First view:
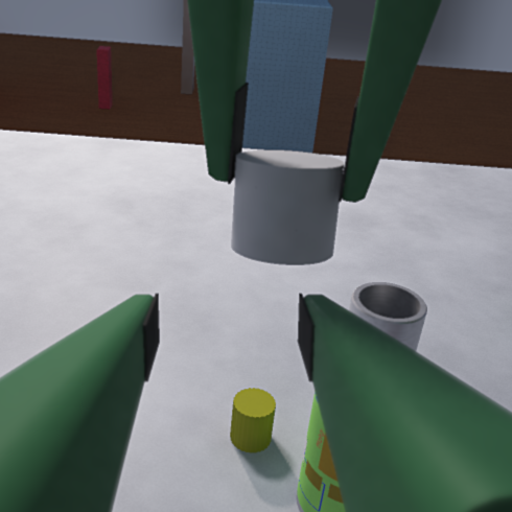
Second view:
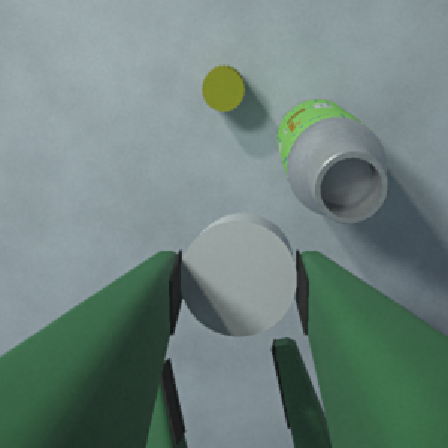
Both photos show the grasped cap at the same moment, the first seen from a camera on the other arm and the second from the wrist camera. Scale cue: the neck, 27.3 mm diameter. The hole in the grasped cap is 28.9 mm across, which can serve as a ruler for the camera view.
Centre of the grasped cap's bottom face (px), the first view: (281, 249)
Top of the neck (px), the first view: (389, 301)
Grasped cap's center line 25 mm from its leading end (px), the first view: (288, 173)
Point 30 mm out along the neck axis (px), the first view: (406, 227)
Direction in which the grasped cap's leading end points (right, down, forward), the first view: [-0.06, 0.94, 0.34]
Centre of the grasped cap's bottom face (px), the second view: (243, 263)
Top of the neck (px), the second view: (351, 188)
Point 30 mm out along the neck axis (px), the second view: (367, 211)
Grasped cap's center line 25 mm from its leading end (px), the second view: (238, 276)
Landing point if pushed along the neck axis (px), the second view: (242, 240)
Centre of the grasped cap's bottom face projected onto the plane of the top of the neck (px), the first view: (274, 309)
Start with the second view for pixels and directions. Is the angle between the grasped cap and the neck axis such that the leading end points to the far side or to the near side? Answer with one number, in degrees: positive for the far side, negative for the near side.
12
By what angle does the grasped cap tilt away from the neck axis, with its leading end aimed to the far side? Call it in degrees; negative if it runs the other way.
12
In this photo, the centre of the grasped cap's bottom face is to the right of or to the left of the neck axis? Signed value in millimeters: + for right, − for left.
-43.4
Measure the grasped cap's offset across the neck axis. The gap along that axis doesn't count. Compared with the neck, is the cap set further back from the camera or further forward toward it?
Further back
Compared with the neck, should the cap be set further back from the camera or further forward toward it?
Further forward
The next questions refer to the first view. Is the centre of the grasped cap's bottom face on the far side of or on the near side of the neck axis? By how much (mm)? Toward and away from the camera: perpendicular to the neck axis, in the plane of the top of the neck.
Near side, 19.6 mm
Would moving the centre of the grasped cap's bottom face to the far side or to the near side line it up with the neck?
Far side
